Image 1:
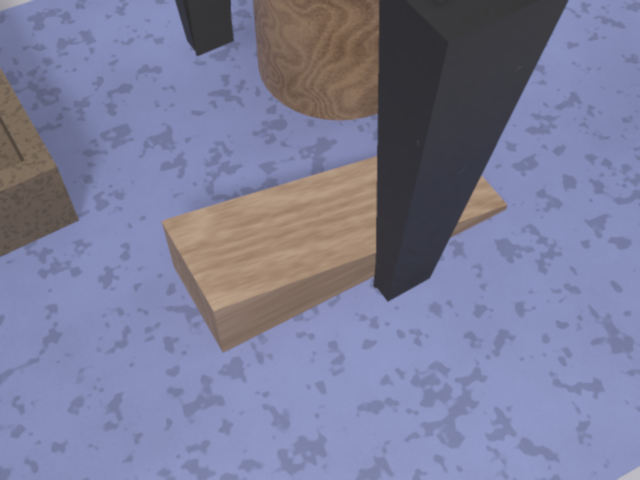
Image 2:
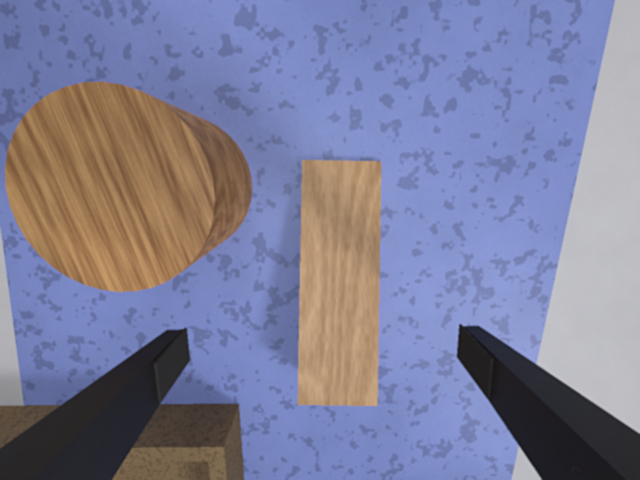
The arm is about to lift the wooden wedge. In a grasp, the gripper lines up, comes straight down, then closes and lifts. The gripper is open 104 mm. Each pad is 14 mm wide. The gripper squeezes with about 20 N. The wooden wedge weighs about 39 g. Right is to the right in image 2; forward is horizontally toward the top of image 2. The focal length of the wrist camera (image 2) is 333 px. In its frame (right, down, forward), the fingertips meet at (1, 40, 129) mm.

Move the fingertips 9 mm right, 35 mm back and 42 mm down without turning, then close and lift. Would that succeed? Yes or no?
Yes

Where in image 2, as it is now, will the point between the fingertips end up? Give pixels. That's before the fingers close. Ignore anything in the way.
(338, 362)

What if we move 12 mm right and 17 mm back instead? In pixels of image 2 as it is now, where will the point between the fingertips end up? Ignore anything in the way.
(353, 382)

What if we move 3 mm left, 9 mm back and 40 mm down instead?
(316, 318)

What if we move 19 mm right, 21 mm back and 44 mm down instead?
(358, 337)

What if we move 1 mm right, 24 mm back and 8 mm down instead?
(325, 384)
